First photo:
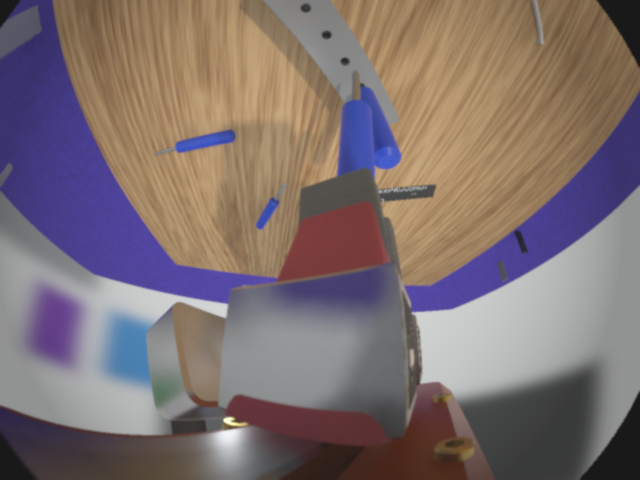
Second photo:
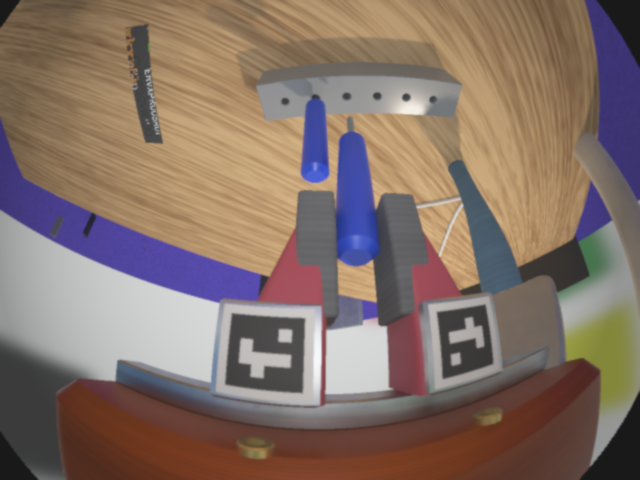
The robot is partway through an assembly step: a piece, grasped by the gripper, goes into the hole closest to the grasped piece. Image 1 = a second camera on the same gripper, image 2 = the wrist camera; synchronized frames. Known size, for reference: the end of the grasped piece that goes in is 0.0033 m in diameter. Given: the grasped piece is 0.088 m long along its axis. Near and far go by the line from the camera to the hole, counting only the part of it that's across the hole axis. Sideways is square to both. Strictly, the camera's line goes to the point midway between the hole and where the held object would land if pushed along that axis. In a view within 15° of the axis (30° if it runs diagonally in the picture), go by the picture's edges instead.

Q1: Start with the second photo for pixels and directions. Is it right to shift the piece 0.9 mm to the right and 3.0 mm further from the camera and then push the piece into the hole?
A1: Not yet. That move goes the wrong way. Tilt the piece's back end 2 degrees to the right and 11 degrees further from the camera, pivoting on its leading end. Shift the piece 0.9 mm to the right and 3.0 mm nearer to the camera. Then guide it straight in.
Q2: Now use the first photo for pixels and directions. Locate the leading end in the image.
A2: (355,70)
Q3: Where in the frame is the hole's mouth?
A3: (345,62)
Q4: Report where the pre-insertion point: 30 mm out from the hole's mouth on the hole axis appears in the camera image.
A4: (352,81)
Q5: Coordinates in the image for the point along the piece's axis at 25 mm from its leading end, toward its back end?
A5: (356,99)
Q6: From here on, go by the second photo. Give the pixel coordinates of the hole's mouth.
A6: (346,96)
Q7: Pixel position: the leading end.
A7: (349,116)
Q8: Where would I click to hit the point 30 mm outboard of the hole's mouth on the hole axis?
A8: (353,122)
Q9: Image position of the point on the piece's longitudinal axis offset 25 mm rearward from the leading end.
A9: (351,135)
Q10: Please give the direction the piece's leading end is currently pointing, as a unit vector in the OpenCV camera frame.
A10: [0.12, -0.74, 0.66]
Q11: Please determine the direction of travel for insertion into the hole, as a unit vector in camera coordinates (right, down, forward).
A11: [0.03, -0.85, 0.53]
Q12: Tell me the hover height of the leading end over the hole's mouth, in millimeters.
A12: 18.2
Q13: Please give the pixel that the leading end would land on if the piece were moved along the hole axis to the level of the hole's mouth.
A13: (346,101)
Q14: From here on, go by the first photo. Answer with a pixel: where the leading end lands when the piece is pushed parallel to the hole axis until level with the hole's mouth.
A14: (350,60)
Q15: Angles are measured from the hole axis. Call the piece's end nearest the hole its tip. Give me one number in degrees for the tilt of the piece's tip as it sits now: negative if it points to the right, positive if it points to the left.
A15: -10°
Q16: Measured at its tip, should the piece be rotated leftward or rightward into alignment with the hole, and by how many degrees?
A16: Leftward, 10°
